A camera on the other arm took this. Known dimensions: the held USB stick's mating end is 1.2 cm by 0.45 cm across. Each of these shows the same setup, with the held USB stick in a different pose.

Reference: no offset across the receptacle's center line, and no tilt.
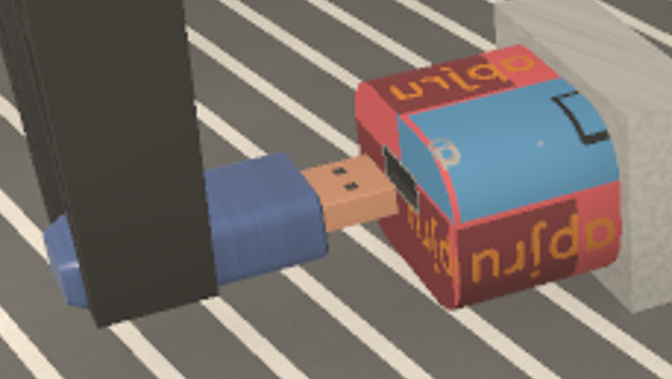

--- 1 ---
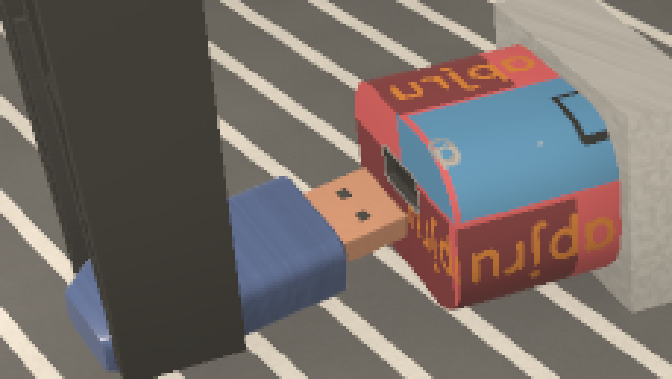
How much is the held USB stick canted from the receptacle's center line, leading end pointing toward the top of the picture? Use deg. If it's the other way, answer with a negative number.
8
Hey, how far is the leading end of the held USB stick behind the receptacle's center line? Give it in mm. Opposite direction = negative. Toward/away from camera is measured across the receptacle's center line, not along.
3
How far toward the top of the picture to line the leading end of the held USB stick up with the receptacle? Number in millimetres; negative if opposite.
3
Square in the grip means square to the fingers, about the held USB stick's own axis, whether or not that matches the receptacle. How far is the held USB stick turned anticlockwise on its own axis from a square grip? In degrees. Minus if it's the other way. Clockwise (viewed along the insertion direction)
-17
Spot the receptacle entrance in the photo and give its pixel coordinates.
(401, 178)
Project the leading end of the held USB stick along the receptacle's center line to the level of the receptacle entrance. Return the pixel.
(400, 197)

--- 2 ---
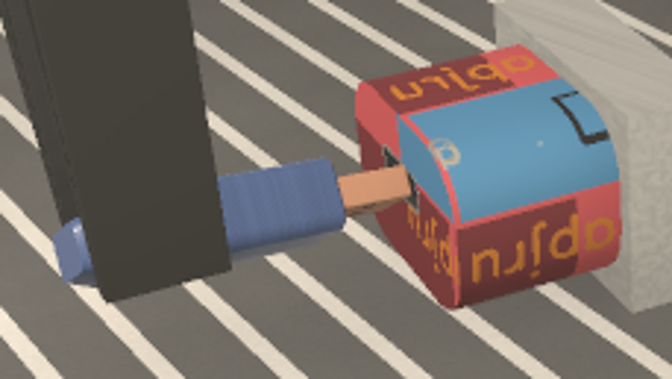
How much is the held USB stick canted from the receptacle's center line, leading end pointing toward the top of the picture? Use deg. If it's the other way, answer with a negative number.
-3
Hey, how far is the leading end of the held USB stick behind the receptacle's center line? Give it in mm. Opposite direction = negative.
-2
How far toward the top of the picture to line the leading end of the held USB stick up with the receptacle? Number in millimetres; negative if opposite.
1
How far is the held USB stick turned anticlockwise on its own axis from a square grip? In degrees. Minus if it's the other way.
26
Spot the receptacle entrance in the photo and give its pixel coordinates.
(401, 178)
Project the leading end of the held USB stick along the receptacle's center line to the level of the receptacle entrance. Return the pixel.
(406, 184)

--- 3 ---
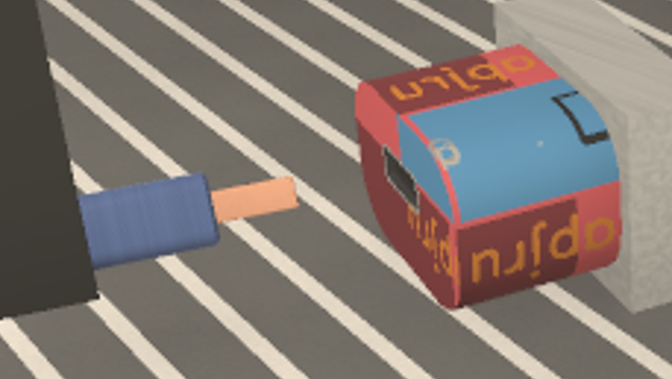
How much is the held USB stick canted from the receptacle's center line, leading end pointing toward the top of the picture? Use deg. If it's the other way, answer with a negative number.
-3
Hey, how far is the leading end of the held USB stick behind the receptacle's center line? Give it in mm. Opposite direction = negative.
0
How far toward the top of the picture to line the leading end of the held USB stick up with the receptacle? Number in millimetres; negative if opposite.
-2
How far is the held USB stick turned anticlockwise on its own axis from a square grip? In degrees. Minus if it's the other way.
27
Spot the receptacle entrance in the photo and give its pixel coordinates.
(401, 178)
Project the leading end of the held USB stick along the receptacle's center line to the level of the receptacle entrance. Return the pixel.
(396, 164)

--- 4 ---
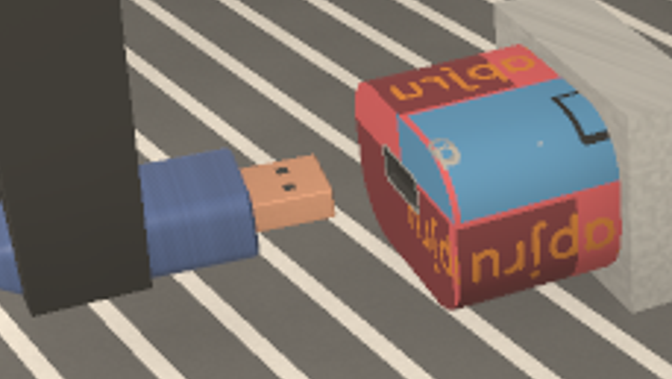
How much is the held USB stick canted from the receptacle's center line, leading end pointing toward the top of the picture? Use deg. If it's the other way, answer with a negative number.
-3
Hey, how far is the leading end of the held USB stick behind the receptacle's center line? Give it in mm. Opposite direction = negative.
4
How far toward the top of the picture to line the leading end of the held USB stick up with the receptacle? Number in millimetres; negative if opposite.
-2
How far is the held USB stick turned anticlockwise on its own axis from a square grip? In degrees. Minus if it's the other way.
0
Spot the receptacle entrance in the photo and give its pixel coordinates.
(401, 178)
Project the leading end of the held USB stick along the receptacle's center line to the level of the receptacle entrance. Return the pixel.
(391, 167)

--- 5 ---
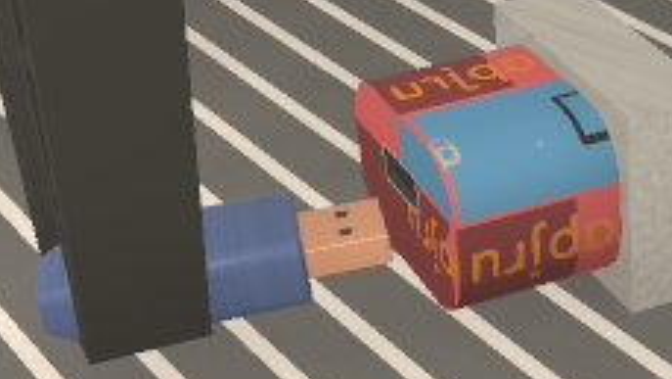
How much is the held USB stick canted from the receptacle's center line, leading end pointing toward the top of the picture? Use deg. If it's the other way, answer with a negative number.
-4
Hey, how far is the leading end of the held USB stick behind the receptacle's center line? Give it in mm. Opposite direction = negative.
-8
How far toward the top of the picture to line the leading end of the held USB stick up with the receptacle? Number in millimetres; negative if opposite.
6
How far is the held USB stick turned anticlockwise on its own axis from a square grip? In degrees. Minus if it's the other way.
0
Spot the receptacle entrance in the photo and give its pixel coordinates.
(401, 178)
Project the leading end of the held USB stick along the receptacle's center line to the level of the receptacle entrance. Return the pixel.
(428, 217)

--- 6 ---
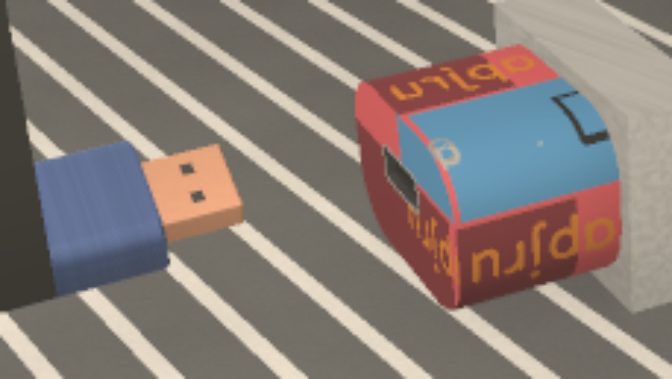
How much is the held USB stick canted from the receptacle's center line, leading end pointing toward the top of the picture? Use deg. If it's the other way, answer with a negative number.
0
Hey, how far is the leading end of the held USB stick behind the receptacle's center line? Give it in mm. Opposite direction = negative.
5
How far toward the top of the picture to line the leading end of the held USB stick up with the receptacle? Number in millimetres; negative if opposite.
-5
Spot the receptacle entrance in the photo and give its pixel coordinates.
(401, 178)
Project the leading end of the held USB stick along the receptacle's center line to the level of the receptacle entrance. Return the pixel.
(382, 144)

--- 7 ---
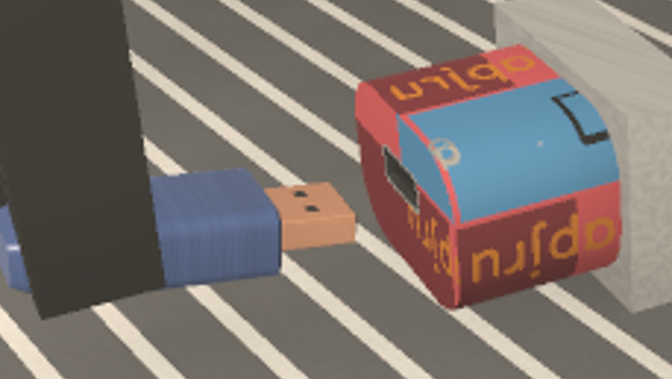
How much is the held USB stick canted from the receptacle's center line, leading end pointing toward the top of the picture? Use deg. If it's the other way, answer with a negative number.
-8
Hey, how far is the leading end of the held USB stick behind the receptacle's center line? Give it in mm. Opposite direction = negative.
0
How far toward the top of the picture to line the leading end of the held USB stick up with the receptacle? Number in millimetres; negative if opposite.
2
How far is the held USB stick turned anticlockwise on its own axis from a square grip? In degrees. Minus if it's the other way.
0
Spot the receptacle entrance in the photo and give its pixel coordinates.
(401, 178)
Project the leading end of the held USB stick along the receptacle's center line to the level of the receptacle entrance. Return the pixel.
(404, 195)
